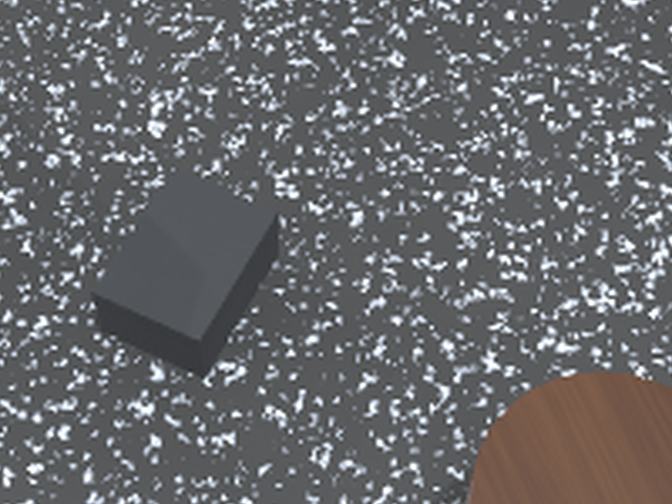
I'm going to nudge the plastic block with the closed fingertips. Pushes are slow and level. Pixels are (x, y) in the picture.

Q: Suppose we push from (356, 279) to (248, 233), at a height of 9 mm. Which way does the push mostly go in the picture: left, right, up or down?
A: left

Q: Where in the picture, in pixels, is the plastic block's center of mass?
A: (189, 272)

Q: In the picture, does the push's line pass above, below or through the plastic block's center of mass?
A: Above it

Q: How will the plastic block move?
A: It slides, and turns counterclockwise by about 30° (seen from above).
